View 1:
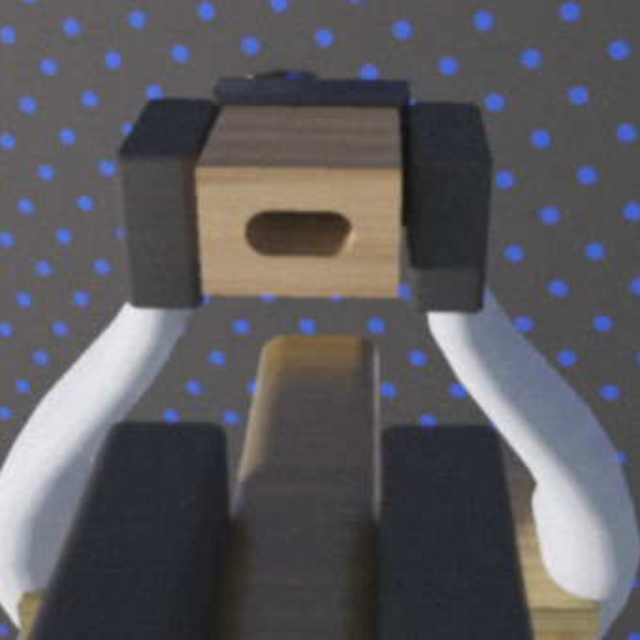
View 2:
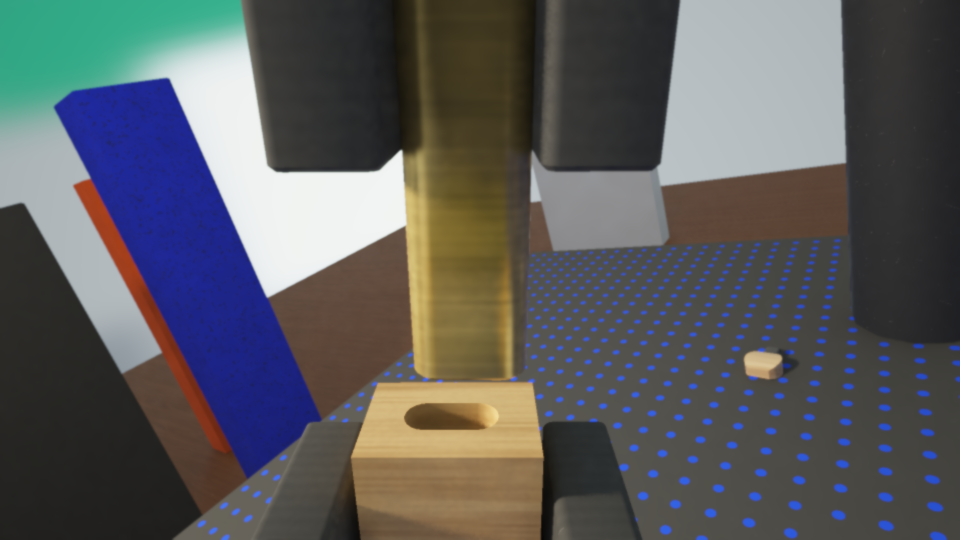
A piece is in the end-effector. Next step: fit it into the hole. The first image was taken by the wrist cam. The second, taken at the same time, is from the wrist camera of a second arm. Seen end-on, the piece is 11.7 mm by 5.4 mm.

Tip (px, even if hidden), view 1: [320, 355]
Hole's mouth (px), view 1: [299, 234]
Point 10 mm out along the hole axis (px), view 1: [291, 279]
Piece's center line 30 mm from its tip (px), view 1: [298, 600]
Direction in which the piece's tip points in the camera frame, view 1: [0.00, -0.38, 0.93]
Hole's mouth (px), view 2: [451, 415]
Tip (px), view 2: [470, 368]
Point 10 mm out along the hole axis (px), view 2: [448, 346]
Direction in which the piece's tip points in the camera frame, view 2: [0.01, 0.93, 0.36]
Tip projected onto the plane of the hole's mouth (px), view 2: [472, 457]
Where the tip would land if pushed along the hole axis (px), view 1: [326, 296]

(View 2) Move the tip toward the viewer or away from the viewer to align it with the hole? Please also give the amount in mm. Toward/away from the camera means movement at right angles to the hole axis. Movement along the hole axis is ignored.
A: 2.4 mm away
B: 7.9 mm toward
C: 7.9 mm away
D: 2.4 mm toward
C

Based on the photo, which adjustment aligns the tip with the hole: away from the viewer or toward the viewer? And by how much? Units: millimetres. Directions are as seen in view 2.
Away, 7.9 mm

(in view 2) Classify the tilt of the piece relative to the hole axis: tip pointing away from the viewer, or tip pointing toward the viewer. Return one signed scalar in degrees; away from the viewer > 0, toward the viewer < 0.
1

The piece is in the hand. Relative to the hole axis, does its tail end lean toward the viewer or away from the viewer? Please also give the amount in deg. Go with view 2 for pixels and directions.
Toward, 1°

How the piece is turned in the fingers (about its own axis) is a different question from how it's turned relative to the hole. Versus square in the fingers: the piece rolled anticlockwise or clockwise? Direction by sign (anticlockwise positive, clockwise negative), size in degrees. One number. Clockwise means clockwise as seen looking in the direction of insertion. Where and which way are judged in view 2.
0
